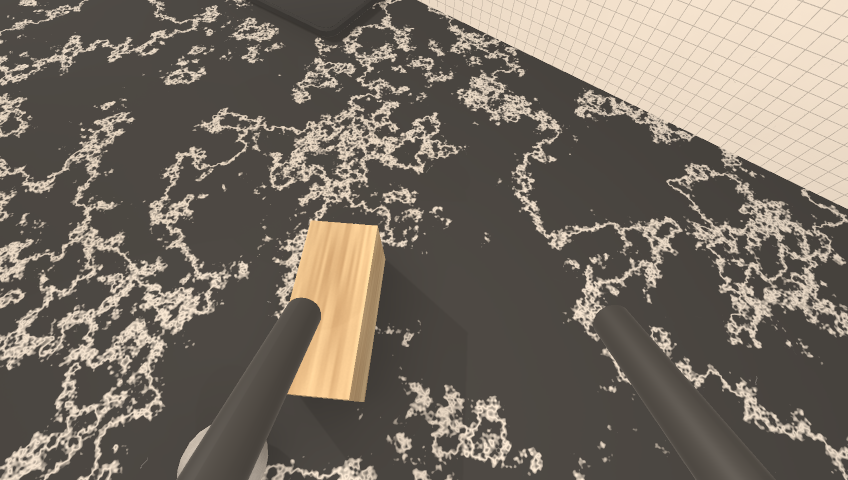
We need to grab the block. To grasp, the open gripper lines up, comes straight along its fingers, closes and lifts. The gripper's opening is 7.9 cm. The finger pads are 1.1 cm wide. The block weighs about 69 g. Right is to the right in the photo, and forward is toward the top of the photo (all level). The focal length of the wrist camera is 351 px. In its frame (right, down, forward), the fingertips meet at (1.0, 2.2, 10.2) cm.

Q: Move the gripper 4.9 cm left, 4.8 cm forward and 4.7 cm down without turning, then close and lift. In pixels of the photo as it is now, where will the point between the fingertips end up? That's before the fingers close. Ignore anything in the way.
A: (338, 238)

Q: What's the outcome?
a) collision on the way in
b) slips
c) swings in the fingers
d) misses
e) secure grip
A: d
